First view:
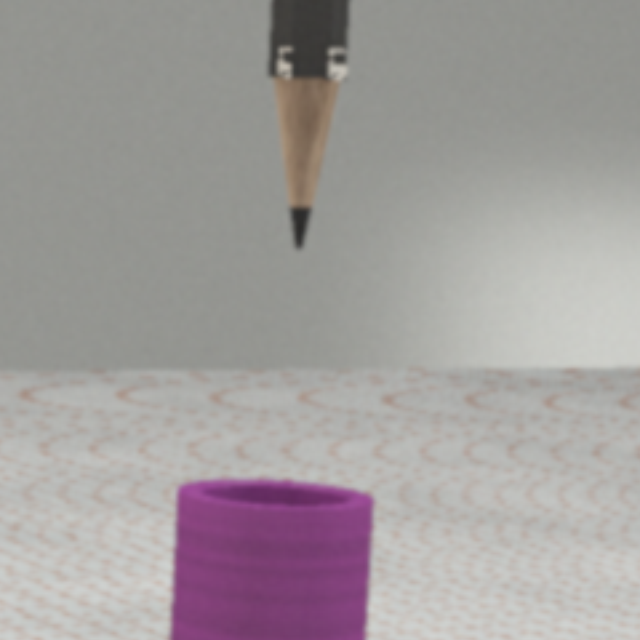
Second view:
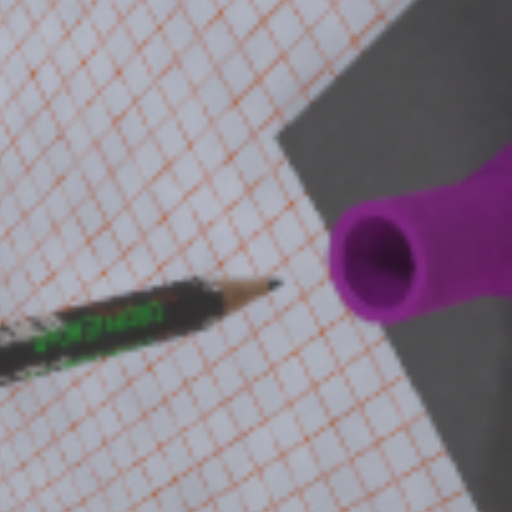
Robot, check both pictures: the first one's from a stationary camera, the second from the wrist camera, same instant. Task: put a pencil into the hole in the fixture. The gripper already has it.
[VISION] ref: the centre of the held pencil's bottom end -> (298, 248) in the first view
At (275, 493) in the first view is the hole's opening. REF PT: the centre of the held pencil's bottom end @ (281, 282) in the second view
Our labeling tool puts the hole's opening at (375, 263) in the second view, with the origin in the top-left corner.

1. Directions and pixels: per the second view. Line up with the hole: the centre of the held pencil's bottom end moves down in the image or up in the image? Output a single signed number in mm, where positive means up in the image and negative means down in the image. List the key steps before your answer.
Leading end at (281, 282), hole at (375, 263)
Gap along the axis ≈ 26.4 mm
Pushed straight in, it lands at (382, 257)
Its miss has a component of 4.0 px up in the image
Scale that way ≈ 5.94 px/mm
Offset = 4.0 / 5.94 = 0.7 mm
Final answer: -0.7
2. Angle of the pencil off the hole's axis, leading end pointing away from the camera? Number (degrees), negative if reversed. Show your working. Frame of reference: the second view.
If it were straight, the pencil would be seen about 42° from end-on
It's seen about 40° from end-on
Its rear end leans 42 - 40 = 2° towards the camera, so its leading end points away from the camera
Final answer: 2
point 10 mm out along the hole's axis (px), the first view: (280, 400)
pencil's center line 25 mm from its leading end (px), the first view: (310, 7)
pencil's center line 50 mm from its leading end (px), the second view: (46, 343)
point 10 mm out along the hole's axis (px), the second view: (339, 272)
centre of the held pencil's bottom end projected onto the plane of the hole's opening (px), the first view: (285, 496)
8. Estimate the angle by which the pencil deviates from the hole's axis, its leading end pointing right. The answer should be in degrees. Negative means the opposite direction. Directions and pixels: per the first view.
0
